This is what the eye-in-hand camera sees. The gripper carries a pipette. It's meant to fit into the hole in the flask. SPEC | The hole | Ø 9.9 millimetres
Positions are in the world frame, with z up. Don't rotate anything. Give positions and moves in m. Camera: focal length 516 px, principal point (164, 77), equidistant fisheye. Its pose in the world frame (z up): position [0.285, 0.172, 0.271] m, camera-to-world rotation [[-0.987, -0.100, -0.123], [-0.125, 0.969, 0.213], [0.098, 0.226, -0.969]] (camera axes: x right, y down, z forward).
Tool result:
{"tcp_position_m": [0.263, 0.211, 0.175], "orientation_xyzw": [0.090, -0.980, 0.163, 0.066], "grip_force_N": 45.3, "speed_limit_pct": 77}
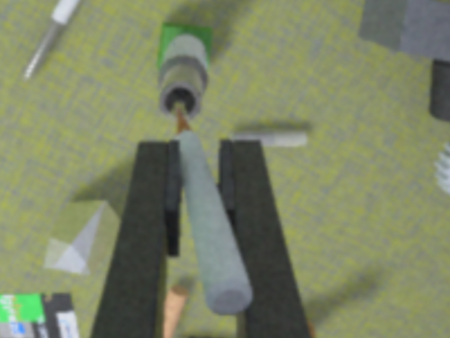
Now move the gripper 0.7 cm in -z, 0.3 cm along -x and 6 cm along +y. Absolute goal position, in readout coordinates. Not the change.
[0.260, 0.271, 0.168]
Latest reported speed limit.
77%
